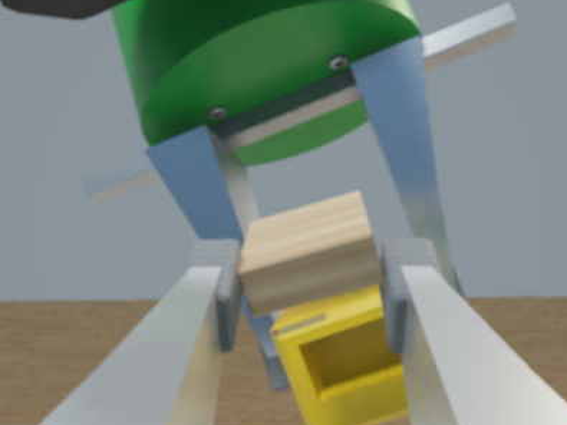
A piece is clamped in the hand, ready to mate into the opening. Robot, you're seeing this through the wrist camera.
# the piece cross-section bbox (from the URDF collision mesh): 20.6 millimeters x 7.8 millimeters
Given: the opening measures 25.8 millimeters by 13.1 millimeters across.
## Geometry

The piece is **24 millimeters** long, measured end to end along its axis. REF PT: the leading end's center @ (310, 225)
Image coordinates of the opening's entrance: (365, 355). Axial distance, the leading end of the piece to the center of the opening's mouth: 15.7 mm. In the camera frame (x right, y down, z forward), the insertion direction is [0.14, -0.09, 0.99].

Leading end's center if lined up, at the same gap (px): (364, 380)
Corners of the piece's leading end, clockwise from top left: (250, 221), (359, 190), (370, 229), (264, 259)
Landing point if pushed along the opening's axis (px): (318, 219)
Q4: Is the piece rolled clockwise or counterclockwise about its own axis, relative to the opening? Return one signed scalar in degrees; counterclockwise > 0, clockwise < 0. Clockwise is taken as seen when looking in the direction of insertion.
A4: -5
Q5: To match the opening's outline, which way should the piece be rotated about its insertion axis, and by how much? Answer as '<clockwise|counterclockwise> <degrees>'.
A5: counterclockwise 5
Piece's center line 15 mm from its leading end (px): (310, 255)
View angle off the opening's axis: 17°
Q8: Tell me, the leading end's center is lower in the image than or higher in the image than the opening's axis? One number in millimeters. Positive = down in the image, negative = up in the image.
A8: -28.6
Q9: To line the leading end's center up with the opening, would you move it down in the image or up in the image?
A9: Down
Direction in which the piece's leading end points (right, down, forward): [0.03, -0.32, 0.95]
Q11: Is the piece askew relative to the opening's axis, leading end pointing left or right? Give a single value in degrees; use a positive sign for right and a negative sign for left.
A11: -6
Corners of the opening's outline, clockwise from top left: (297, 345), (413, 306), (435, 364), (319, 401)
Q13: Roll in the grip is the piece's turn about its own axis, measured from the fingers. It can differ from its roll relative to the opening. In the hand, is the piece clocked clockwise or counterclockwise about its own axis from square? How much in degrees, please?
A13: Counterclockwise, 17°
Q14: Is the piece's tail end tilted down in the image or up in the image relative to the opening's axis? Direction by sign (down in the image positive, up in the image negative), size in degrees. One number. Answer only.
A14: +13
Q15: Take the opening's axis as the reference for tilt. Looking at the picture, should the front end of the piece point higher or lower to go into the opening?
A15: lower
